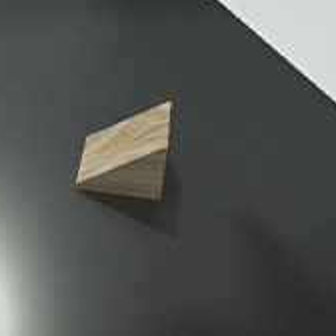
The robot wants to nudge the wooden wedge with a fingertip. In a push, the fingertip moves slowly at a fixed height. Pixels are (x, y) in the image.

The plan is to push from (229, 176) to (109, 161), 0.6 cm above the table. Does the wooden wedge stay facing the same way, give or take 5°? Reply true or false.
false
